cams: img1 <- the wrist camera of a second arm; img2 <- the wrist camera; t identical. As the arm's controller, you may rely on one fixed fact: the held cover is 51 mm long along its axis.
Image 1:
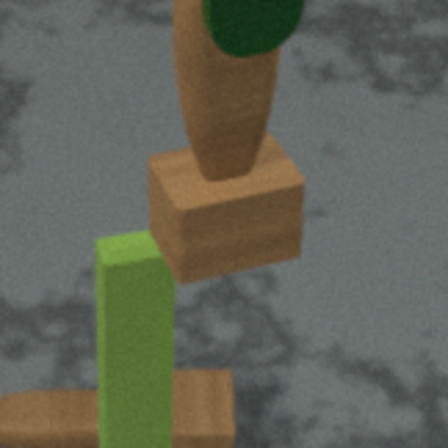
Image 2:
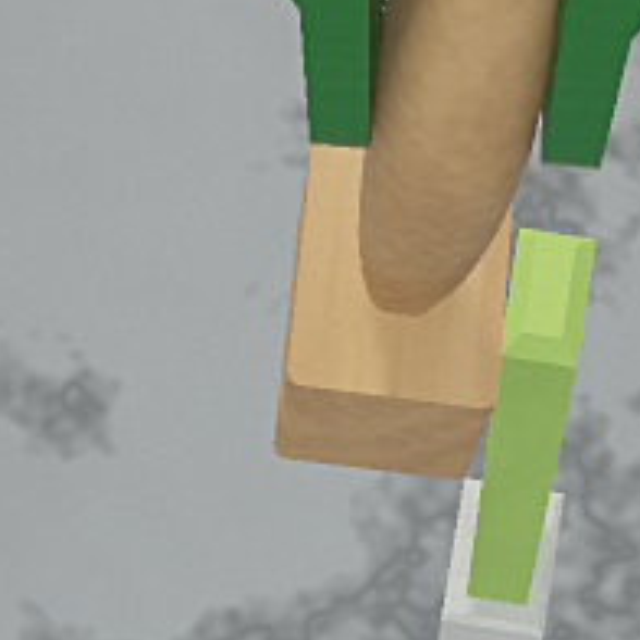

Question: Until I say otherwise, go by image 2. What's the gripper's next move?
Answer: Swing the held cover's rear end 6° left, pivoting on its leading end. Turn it 5° clockwise, as seen from its rear end. Shift the held cover 1.0 cm right and 0.8 cm away from the camera. Then slide it straight on.
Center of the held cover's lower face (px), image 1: (224, 244)
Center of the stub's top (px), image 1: (135, 239)
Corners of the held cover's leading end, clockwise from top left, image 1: (147, 231), (267, 204), (303, 258), (179, 287)
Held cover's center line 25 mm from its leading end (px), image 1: (226, 75)
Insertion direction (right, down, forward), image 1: [-0.04, 0.76, 0.65]
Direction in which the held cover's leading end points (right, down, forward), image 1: [-0.01, 0.82, 0.57]
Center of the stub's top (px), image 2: (549, 288)
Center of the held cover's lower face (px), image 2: (381, 348)
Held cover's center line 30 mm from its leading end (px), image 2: (450, 103)
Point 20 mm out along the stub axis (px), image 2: (576, 131)
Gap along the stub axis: 0.6 cm
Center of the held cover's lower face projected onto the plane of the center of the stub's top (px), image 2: (380, 389)
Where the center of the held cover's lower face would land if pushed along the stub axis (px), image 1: (223, 278)
